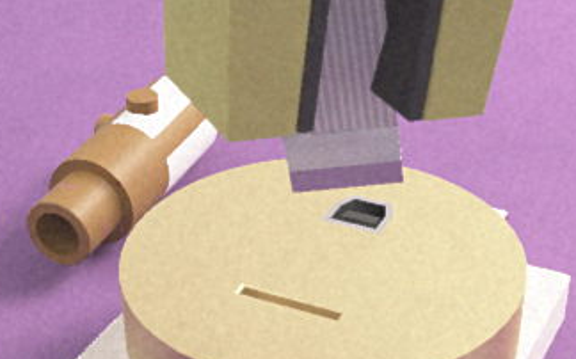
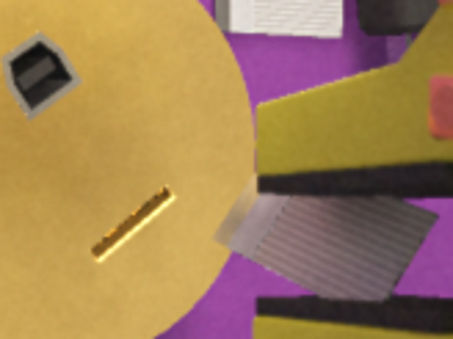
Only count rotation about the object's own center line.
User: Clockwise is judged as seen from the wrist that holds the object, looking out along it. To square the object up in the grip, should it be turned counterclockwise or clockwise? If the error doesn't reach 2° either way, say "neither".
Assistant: counterclockwise

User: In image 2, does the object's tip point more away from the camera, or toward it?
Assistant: away
